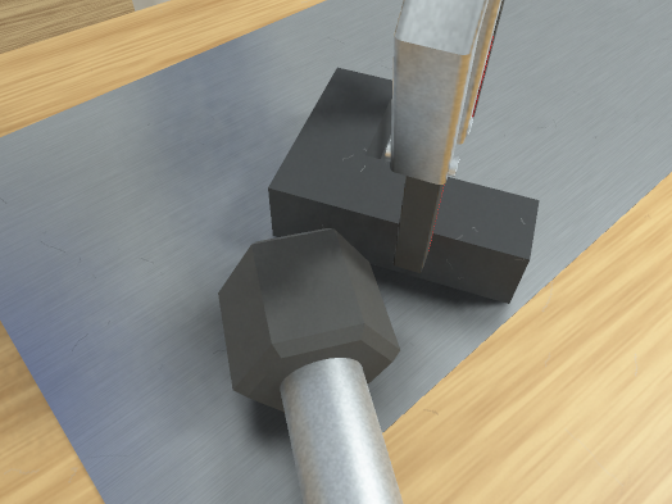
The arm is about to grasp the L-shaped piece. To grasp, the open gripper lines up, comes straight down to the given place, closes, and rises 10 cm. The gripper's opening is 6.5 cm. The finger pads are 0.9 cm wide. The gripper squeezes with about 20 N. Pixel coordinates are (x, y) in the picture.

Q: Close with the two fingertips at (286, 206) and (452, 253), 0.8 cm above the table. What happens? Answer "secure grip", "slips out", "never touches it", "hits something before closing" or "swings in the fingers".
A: hits something before closing
